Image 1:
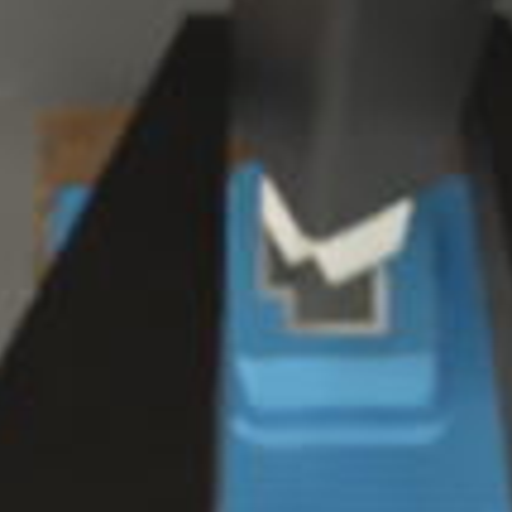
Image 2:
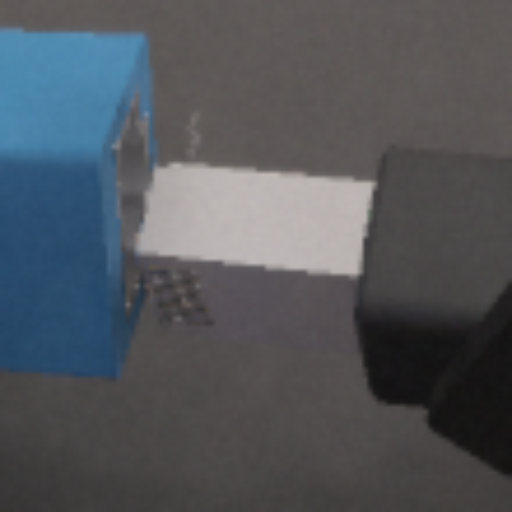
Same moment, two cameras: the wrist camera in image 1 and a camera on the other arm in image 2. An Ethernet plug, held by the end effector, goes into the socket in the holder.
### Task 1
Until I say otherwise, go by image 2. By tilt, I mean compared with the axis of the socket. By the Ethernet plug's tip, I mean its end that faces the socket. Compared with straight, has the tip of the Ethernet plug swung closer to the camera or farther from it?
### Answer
farther
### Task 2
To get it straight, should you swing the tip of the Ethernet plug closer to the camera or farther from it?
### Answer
closer
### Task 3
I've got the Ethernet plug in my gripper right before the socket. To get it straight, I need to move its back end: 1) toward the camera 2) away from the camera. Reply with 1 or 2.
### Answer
2
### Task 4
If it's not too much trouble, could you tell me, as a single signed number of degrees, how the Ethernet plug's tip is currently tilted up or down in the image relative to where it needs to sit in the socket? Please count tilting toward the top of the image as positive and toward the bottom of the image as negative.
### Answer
+3°
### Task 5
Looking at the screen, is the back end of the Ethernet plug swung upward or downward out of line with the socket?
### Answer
downward
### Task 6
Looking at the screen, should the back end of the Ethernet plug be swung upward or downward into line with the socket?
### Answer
upward
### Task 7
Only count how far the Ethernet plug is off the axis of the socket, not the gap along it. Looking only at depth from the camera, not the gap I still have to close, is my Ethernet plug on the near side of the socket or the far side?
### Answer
It's on the far side.
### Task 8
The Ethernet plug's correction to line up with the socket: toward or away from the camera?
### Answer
Toward
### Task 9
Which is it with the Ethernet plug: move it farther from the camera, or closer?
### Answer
Move it closer to the camera, 2.0 mm.
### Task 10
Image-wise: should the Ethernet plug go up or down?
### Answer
Up
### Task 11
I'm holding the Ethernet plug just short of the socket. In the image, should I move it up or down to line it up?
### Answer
up
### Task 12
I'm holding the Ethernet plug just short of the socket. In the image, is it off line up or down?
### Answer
down
